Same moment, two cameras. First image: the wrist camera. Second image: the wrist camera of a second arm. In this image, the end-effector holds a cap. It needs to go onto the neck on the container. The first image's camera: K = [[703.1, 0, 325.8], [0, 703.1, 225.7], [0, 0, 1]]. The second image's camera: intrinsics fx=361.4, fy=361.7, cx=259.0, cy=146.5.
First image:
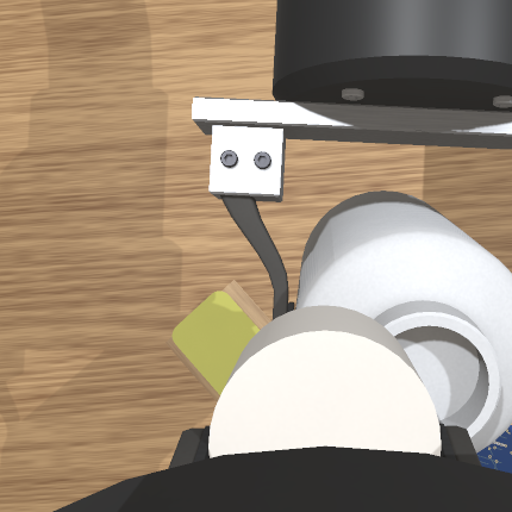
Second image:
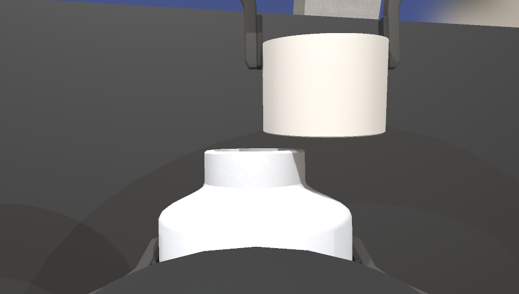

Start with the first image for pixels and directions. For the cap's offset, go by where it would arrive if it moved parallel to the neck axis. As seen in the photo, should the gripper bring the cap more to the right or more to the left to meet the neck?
It should bring it more to the right.
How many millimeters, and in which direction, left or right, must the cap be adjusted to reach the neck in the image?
20.7 mm, right
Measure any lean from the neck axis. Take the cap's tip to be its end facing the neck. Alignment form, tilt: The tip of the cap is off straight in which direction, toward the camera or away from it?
The tip is off straight by 6.3° away from the camera.
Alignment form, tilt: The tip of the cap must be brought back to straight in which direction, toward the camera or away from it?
The tip must be brought back 6.3° toward the camera.
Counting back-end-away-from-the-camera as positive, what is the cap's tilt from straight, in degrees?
-6.3 degrees
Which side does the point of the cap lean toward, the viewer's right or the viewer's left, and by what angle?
The viewer's left, 1.6°
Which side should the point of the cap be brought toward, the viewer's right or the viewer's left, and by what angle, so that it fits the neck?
The viewer's right, 1.6°
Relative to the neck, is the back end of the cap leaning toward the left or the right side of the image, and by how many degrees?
Toward the right side, 1.6 degrees
